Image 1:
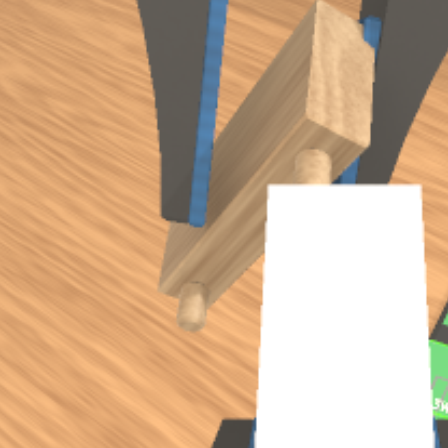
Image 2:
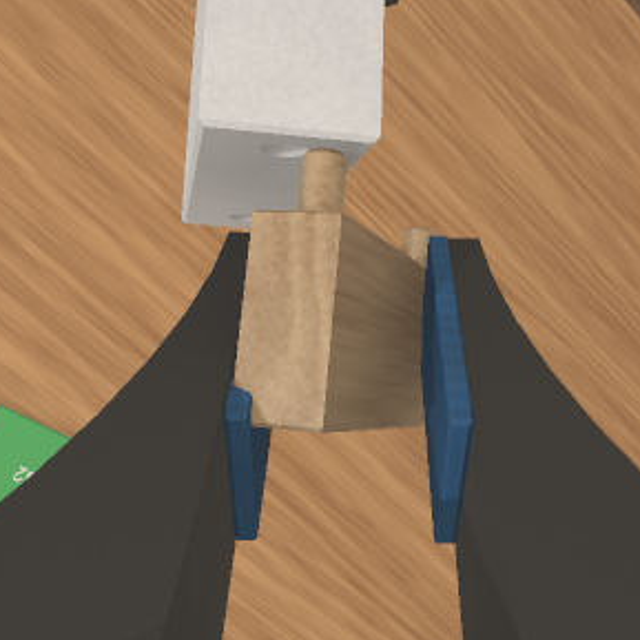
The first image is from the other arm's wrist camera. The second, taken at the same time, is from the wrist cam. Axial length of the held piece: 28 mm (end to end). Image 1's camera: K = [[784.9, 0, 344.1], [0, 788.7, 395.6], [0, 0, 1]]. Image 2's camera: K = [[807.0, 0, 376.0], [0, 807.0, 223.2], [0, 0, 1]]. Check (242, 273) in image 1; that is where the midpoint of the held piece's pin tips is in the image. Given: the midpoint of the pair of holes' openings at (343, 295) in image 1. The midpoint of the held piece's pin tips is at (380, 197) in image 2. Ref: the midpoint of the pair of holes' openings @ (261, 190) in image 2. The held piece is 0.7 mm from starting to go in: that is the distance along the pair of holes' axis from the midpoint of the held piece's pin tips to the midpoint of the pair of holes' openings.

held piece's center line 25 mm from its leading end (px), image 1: (260, 137)
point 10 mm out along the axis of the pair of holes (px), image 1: (343, 238)
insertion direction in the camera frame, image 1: [0.00, 0.91, -0.42]
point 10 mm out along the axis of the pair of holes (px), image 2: (257, 268)
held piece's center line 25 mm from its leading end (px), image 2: (364, 402)
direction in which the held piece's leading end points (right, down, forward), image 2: [0.08, -0.98, 0.20]
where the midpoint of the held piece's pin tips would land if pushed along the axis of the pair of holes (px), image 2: (380, 191)
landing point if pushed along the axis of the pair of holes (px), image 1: (241, 278)
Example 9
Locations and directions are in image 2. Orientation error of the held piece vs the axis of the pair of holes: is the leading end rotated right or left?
right
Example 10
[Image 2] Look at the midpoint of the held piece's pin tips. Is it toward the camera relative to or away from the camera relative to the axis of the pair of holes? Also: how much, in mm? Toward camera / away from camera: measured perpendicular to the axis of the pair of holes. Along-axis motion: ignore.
toward, 2 mm
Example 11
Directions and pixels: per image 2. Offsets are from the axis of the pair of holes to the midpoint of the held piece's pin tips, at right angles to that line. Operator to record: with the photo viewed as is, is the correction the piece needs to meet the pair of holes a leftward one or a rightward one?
Leftward
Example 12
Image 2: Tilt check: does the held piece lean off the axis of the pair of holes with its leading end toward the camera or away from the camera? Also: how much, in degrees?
0°
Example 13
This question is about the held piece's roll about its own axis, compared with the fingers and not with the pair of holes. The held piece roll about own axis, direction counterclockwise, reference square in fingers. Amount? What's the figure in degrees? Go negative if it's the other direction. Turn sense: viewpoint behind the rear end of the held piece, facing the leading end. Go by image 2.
20
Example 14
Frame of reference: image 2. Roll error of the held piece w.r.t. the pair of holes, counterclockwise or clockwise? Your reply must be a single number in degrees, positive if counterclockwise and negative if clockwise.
33
